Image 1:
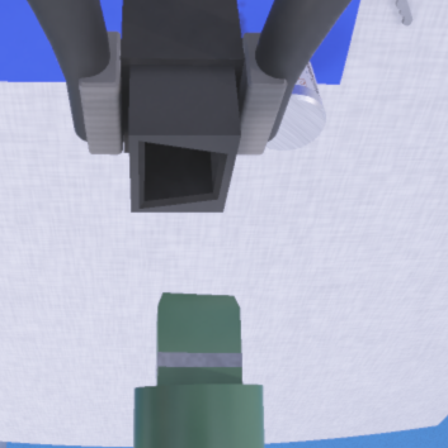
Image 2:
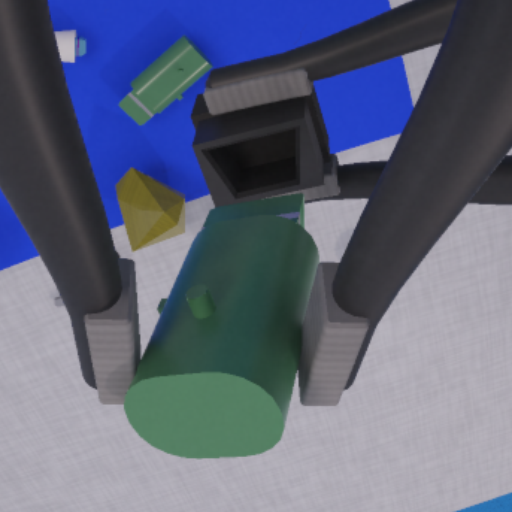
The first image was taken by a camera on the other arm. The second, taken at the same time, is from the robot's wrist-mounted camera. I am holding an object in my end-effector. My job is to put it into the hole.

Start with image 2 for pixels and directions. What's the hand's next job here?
Tilt the object's back end 8° right and 3° closer to the camera, pivoting on its tip. Move the object 2.5 mm left and 0.6 mm closer to the camera. Then push it straight in.
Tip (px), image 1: (195, 303)
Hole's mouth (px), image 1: (180, 178)
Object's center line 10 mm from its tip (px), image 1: (196, 373)
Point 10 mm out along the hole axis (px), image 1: (182, 235)
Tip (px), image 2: (266, 220)
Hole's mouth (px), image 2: (258, 165)
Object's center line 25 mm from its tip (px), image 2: (239, 303)
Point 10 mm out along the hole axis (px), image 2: (256, 187)
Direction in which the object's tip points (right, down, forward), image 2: [0.23, -0.69, 0.69]
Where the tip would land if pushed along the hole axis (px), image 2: (270, 168)
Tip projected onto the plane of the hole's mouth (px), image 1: (190, 171)
